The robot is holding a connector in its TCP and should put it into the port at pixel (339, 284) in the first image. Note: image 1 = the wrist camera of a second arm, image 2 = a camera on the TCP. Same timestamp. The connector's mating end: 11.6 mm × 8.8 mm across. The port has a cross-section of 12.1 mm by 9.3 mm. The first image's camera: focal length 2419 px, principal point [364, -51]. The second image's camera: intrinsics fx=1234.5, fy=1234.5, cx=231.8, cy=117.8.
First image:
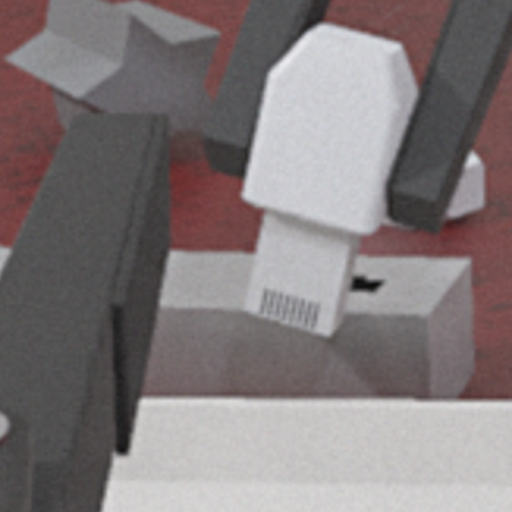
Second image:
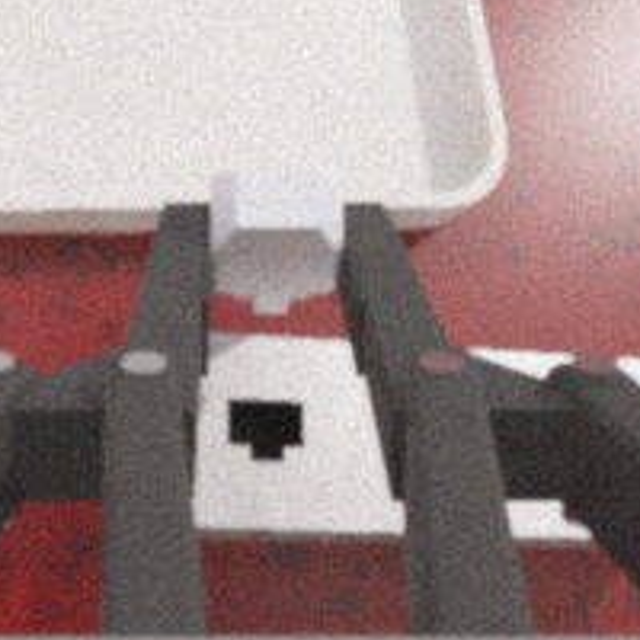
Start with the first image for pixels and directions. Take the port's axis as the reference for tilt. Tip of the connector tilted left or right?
Left
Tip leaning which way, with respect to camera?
Away from the camera.
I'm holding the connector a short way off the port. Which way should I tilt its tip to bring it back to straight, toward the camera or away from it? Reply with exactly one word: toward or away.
toward
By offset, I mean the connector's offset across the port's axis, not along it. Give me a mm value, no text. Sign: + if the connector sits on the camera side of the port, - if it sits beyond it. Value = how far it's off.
21.0
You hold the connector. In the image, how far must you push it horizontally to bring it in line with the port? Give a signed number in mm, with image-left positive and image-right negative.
-6.4 mm
